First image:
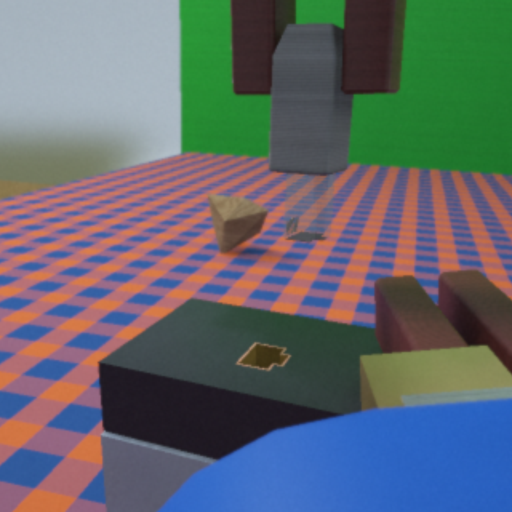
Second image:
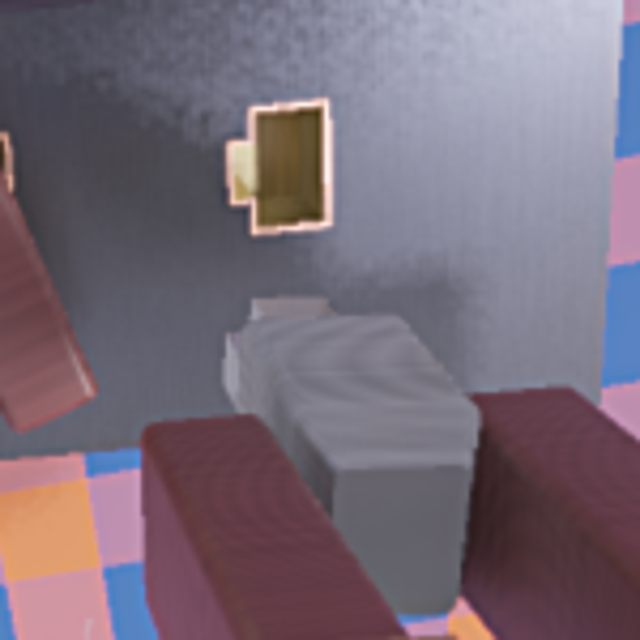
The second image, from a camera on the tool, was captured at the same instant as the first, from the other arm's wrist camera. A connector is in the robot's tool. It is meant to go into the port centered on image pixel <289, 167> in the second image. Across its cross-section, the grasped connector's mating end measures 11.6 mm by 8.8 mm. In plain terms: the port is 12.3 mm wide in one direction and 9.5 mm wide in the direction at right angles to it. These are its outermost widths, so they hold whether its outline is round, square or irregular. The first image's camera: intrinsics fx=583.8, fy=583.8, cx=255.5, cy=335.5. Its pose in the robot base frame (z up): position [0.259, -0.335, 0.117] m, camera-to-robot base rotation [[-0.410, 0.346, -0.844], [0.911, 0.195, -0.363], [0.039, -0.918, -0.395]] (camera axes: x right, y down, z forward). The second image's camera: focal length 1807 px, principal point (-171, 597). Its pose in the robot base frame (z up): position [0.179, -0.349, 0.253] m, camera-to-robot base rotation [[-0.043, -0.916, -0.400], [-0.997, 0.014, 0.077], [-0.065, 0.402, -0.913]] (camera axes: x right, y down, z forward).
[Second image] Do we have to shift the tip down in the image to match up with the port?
no
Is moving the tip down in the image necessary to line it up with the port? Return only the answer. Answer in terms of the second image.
no
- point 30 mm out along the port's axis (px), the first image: (267, 232)
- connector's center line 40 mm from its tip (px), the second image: (383, 521)
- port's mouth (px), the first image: (261, 356)
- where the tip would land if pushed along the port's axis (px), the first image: (297, 341)
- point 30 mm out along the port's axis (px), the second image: (345, 229)
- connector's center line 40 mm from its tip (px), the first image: (316, 49)
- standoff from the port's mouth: 27.0 mm
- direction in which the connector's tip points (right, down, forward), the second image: [0.04, -0.43, 0.90]
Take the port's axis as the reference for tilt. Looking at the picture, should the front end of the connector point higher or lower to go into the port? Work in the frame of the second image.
lower
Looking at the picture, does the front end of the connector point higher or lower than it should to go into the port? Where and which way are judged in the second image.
higher
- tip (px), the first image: (305, 236)
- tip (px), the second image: (283, 356)
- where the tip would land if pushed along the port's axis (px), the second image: (242, 286)
